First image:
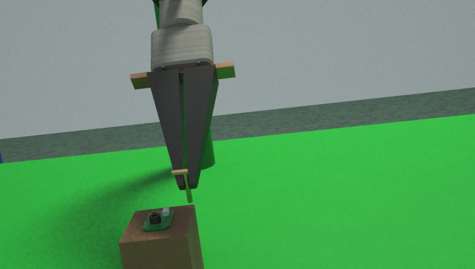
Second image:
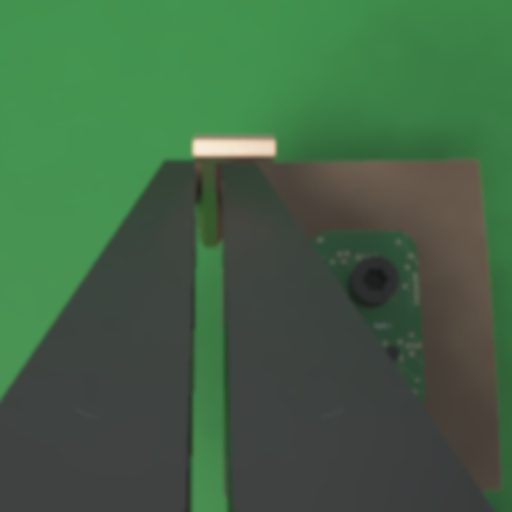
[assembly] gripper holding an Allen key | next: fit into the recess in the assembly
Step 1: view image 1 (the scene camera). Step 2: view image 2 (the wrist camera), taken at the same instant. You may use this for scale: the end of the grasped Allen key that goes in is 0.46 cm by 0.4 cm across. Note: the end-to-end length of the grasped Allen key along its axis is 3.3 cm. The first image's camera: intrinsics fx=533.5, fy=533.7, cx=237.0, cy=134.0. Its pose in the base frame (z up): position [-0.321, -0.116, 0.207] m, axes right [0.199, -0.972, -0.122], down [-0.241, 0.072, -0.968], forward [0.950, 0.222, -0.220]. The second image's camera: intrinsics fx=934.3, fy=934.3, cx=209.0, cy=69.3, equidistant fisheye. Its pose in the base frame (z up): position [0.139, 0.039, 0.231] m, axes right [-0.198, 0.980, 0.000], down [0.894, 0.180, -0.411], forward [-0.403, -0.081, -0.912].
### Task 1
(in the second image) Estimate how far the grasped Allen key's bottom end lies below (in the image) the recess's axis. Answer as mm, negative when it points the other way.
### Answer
-6
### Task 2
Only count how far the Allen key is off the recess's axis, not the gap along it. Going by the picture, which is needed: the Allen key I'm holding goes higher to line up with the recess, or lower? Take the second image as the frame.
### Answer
lower
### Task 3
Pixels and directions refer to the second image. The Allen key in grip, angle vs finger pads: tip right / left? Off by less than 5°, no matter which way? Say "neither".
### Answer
neither
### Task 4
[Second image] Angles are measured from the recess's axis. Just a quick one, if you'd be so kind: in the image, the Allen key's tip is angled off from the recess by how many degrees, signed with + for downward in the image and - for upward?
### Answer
+15.1°
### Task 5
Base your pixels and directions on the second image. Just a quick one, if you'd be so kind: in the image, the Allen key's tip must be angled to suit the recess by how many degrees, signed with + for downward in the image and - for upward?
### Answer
-15.1°
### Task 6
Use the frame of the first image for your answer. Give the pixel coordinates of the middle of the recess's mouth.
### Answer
[154, 215]
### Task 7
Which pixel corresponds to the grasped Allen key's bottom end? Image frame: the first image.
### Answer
[190, 202]
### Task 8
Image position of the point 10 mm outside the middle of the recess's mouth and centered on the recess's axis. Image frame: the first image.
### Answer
[152, 204]
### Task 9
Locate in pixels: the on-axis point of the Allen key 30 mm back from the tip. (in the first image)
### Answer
[185, 172]
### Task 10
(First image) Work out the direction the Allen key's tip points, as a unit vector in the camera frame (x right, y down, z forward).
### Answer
[0.10, 0.88, 0.47]
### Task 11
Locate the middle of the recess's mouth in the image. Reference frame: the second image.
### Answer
[375, 279]
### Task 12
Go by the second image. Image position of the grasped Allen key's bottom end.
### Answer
[210, 239]
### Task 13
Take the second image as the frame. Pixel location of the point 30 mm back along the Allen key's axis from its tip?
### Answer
[208, 152]
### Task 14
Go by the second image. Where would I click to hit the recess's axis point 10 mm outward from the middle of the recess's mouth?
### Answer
[384, 268]
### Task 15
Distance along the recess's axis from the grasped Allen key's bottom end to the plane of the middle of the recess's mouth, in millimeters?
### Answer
11 mm
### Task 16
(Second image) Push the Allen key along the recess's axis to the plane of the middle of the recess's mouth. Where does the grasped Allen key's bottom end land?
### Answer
[210, 251]
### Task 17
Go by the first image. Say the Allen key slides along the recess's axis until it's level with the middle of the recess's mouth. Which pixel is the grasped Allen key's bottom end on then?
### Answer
[192, 213]
